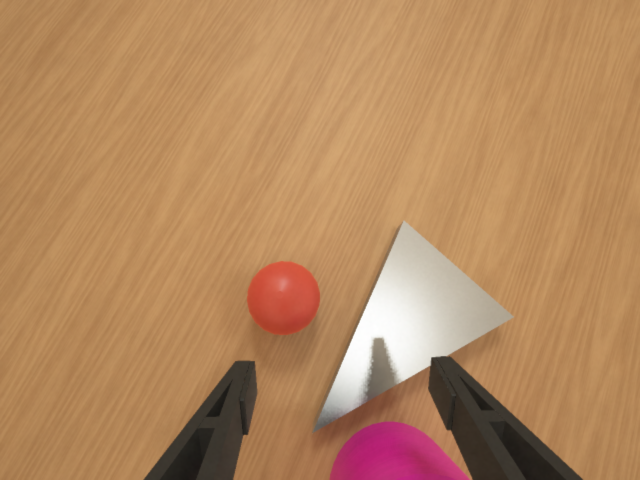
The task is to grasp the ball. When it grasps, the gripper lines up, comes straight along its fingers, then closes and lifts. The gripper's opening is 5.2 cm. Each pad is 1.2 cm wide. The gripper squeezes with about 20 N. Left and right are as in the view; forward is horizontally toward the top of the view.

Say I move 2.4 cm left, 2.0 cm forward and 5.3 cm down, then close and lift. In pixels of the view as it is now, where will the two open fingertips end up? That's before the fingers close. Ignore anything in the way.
(228, 312) and (339, 310)

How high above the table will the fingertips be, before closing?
1.8 cm

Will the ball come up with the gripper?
Yes.

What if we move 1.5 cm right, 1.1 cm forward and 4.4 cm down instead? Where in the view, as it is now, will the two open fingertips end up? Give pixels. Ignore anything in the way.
(309, 331) and (427, 329)

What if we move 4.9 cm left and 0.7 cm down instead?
(106, 372) and (269, 369)

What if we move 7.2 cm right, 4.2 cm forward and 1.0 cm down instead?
(466, 248) and (609, 245)
